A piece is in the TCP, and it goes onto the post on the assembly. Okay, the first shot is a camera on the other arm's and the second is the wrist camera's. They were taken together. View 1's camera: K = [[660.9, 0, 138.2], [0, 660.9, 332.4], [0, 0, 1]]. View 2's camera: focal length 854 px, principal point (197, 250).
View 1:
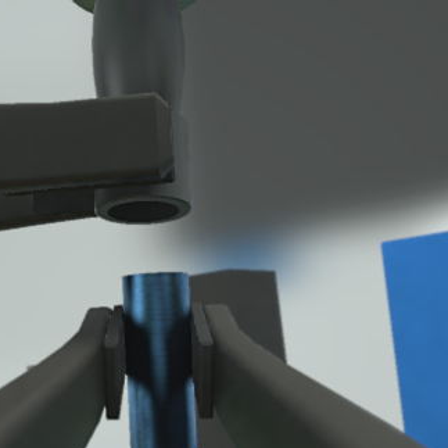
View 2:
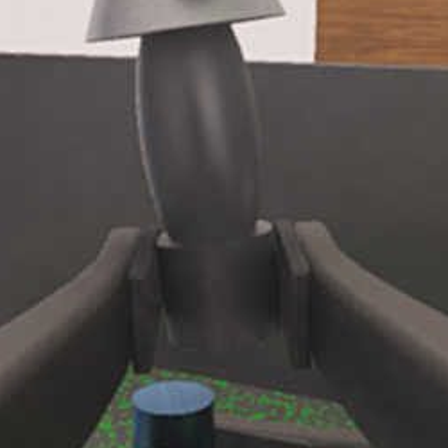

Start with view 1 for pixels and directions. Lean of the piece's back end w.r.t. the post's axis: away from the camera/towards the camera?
away
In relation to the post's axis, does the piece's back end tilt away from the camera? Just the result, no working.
yes
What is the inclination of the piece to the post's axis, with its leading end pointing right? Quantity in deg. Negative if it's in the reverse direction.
-1.0
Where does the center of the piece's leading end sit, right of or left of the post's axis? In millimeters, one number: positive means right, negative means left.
-1.5
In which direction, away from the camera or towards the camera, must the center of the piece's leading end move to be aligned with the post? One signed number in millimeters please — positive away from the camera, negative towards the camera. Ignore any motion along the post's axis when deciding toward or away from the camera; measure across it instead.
8.2
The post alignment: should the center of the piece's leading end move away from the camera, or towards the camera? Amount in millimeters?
away, 8.2 mm
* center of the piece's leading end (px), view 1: (143, 212)
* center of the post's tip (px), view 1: (154, 275)
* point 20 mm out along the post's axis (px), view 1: (149, 168)
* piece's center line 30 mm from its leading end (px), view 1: (138, 49)
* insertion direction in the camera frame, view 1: [0.05, 1.00, 0.00]
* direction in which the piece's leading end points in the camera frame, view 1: [0.03, 0.99, -0.11]
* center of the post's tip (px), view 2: (172, 397)
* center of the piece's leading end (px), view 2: (226, 332)
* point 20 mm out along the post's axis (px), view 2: (168, 269)
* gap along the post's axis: 10.4 mm
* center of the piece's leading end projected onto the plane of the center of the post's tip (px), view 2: (227, 398)
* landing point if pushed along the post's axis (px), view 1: (146, 271)
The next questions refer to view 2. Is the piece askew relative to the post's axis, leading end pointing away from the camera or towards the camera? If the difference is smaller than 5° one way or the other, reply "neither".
neither
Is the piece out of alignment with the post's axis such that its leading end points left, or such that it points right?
right
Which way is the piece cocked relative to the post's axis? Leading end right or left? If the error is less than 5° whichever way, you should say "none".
right
